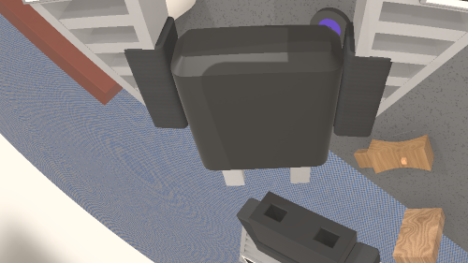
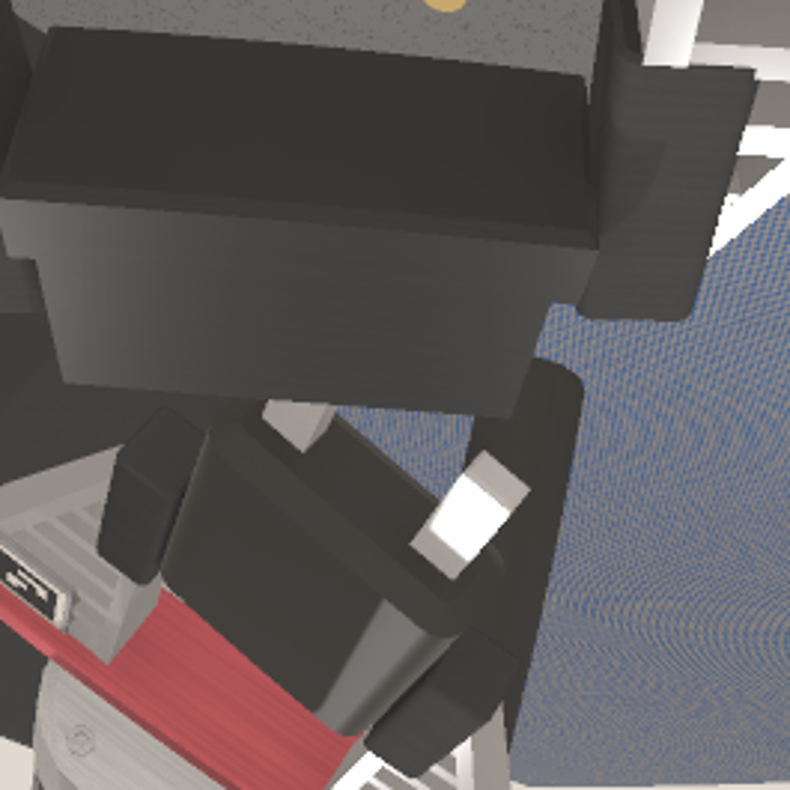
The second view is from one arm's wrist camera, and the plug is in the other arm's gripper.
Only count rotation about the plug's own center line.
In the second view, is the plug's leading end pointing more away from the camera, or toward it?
Toward
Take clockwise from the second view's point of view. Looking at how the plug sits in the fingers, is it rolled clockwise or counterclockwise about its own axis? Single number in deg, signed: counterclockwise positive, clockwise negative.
-6
